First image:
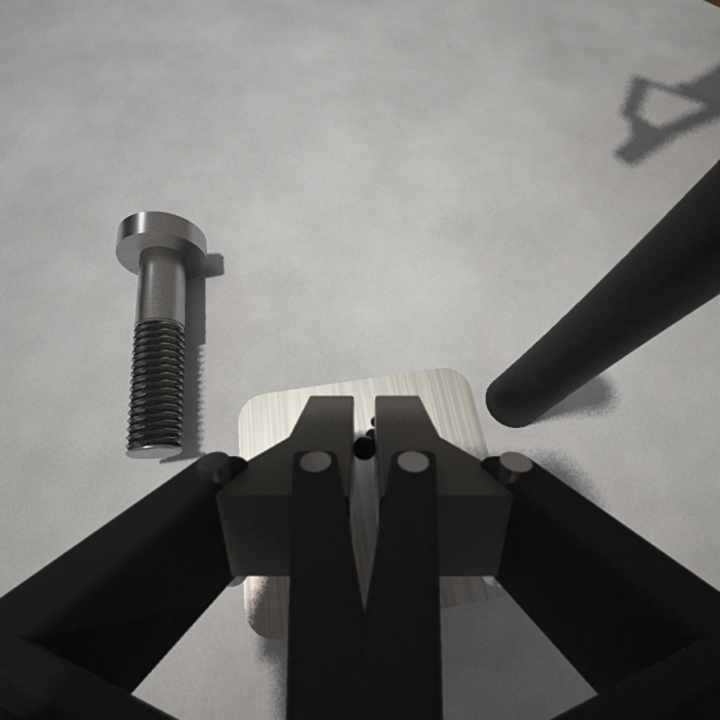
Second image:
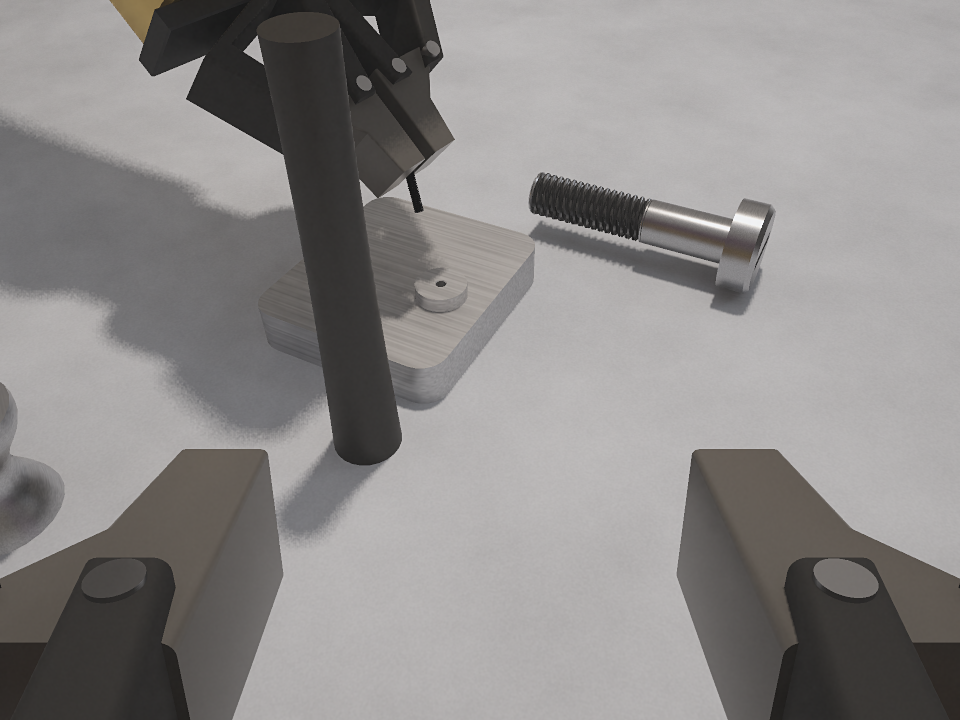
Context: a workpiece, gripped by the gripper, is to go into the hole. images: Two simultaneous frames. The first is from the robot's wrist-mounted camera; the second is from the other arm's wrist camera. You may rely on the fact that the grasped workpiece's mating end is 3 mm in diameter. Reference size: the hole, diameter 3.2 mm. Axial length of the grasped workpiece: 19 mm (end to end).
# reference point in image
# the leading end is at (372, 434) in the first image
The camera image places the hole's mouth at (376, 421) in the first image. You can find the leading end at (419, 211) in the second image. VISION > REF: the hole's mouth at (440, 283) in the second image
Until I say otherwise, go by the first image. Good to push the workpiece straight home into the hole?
No. Swing the workpiece's top 6° right and 20° toward the top of the picture, pivoting on its leading end. Move the workpiece 0.17 cm right and 0.82 cm toward the top of the picture. Then guide it straight in.
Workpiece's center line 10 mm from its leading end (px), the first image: (368, 441)
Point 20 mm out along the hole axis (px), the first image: (378, 404)
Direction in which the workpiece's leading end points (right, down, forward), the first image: [0.11, 0.06, 0.99]
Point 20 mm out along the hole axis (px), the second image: (437, 229)
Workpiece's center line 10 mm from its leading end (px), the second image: (410, 178)
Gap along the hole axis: 2.22 cm
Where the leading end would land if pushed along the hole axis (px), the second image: (423, 271)
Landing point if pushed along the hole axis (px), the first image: (371, 449)
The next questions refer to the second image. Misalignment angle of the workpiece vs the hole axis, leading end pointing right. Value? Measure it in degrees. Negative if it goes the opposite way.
10
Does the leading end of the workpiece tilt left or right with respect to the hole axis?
Right
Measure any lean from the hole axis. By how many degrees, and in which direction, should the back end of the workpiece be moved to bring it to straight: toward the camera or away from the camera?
18°, toward the camera
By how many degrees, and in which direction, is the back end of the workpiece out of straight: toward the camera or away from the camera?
18°, away from the camera
